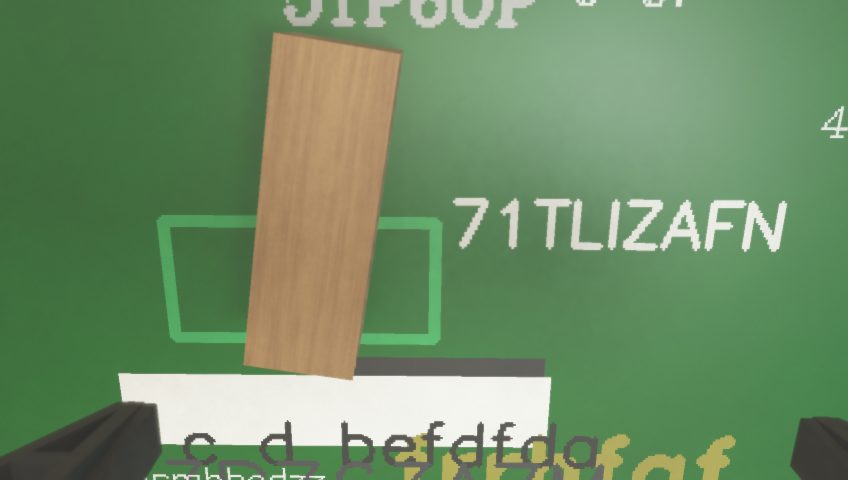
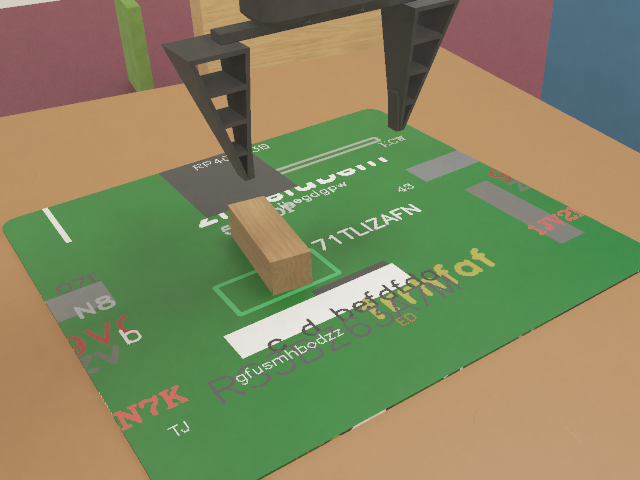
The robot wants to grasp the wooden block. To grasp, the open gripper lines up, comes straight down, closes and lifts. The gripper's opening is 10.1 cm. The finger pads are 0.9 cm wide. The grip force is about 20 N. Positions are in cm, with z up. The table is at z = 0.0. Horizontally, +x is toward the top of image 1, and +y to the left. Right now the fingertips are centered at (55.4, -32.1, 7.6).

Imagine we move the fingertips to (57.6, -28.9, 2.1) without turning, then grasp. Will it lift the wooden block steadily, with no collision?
Yes

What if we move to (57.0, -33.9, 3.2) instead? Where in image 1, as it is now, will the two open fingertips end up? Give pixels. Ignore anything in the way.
(316, 243) and (786, 255)

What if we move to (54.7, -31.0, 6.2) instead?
(134, 413) and (689, 425)
